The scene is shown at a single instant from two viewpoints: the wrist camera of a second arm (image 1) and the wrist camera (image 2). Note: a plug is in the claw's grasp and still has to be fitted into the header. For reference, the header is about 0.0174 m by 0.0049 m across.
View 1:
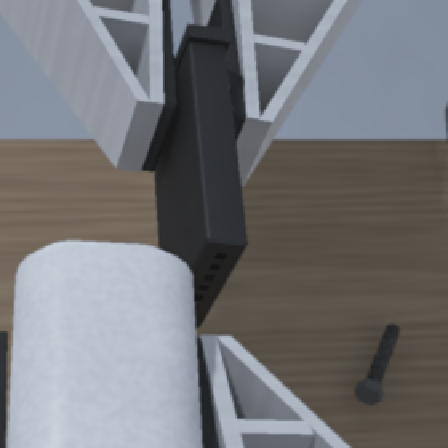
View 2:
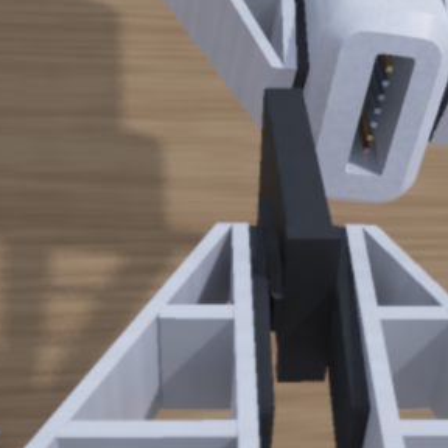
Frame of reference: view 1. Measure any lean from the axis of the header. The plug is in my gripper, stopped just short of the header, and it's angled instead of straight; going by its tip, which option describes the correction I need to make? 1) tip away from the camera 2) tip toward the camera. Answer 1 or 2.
2
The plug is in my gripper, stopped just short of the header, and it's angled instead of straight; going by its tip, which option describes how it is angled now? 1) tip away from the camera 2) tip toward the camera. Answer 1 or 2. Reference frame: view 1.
1
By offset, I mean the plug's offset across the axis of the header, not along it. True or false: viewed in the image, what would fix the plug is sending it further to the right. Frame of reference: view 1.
False
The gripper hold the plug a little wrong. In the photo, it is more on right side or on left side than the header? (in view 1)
Right side
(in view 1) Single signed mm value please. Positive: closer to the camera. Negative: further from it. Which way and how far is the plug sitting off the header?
-4.5
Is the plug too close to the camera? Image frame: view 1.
No.
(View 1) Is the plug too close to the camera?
No.
